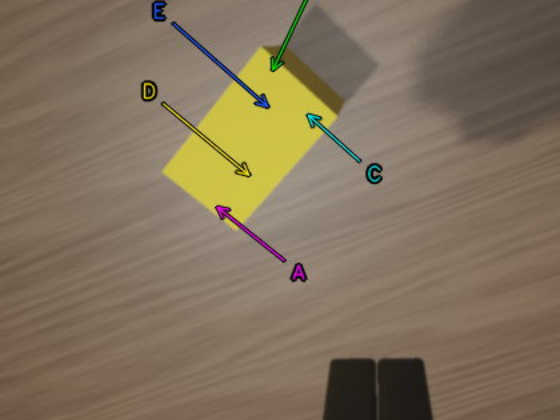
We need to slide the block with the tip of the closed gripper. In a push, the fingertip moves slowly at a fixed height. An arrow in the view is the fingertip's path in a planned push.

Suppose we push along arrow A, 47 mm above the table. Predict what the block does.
It slides, and turns clockwise by about 25° (seen from above).
